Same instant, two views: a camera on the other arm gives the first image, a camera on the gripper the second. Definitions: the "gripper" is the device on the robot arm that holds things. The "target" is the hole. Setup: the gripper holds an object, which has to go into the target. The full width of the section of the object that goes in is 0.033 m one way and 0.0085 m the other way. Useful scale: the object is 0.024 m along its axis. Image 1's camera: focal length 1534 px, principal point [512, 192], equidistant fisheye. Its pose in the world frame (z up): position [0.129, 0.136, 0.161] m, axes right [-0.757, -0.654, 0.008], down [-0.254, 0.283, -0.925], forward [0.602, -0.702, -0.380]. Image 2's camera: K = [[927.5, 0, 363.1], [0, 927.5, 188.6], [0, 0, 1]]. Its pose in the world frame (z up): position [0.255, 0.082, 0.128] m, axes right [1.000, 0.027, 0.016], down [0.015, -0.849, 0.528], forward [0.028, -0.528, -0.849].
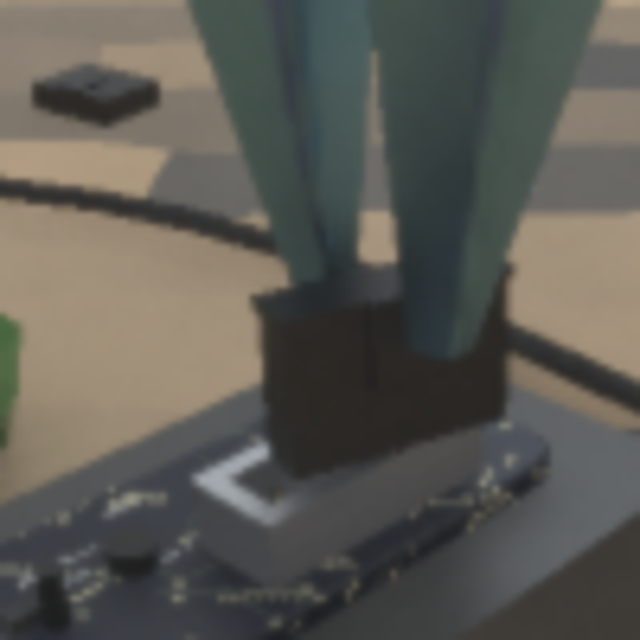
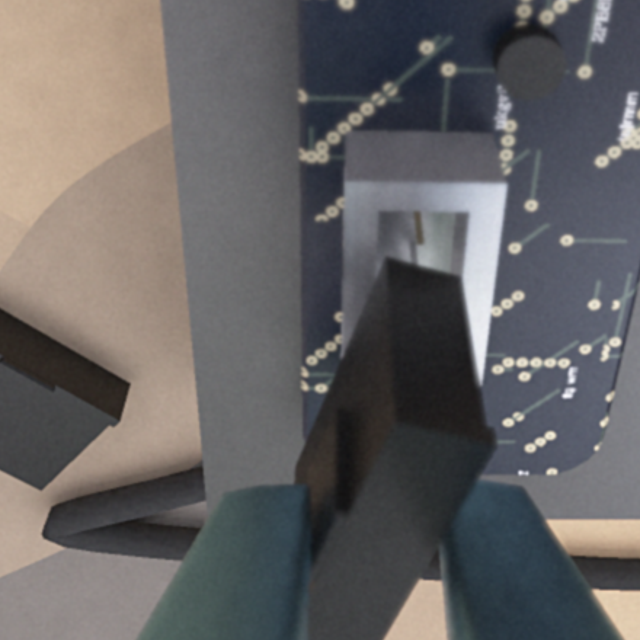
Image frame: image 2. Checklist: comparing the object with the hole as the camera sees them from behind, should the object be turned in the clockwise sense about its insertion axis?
No
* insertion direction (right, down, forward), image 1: [-0.01, 0.92, 0.38]
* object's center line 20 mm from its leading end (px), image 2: [376, 524]

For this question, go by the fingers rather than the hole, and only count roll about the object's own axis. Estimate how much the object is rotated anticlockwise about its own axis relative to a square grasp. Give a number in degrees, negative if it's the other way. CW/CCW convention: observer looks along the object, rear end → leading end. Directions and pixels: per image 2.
-20
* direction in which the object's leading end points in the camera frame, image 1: [-0.01, 0.92, 0.38]
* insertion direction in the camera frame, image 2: [-0.02, -0.53, 0.85]
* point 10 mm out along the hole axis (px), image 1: [337, 380]
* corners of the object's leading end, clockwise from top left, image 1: [267, 453], [475, 393], [506, 419], [294, 483]
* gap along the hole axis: 0.7 mm
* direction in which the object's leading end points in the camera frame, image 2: [-0.01, -0.53, 0.85]
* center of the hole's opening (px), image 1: [340, 443]

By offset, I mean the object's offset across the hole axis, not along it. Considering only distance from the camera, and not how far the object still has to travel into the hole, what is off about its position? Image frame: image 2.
It is too far from the camera
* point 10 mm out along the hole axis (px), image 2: [421, 404]
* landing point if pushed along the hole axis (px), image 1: [389, 440]

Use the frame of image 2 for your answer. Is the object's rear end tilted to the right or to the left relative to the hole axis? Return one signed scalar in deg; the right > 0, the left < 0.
0
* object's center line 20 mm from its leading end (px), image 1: [385, 307]
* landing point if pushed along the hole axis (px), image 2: [372, 372]

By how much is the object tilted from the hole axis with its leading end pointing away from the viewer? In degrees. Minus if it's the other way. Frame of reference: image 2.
0
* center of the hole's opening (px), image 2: [414, 338]
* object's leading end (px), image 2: [372, 376]
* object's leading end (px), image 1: [389, 436]

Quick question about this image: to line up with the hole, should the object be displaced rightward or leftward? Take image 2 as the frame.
It should be displaced rightward.

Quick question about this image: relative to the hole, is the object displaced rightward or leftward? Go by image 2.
It's displaced leftward.

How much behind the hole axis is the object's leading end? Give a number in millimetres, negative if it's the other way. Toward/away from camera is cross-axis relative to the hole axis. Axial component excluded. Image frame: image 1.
0.1
